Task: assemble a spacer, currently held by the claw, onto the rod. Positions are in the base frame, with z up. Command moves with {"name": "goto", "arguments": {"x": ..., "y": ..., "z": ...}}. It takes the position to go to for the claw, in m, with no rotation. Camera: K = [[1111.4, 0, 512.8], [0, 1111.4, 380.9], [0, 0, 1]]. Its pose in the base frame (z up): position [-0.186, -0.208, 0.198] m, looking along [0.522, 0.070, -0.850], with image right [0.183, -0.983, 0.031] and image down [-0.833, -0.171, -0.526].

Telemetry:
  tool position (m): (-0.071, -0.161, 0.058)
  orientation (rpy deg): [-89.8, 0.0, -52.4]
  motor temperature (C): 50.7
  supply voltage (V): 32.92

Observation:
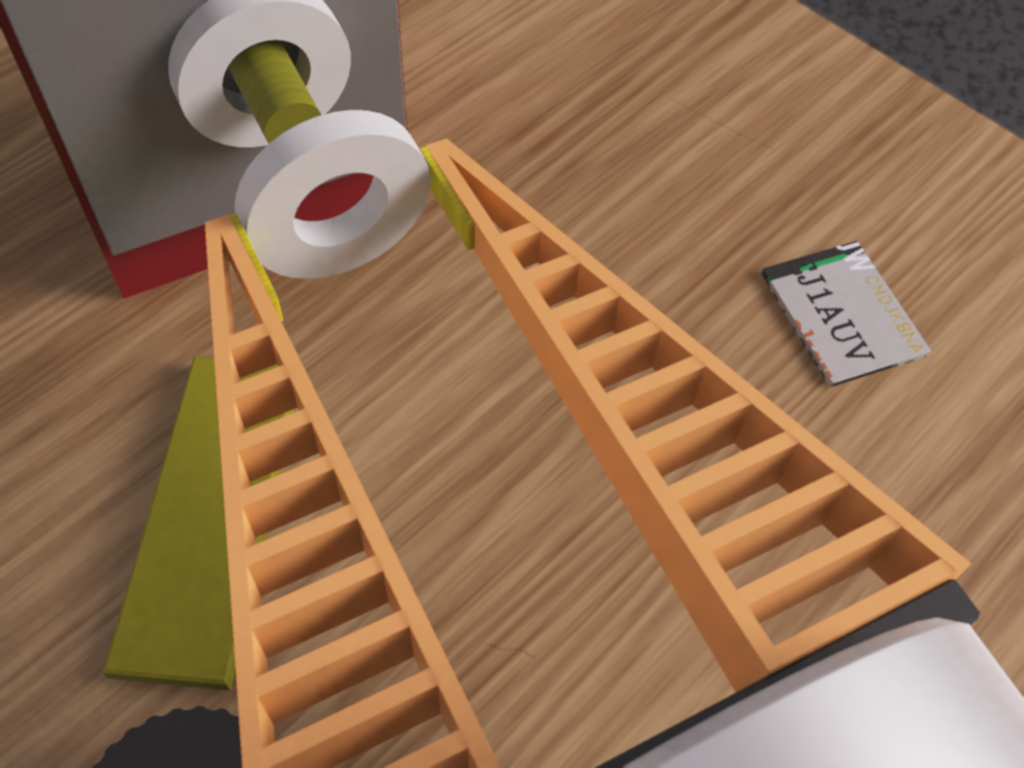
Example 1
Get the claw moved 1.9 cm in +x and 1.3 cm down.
{"name": "goto", "arguments": {"x": -0.052, "y": -0.161, "z": 0.045}}
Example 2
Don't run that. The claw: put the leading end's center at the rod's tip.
{"name": "goto", "arguments": {"x": -0.058, "y": -0.151, "z": 0.057}}
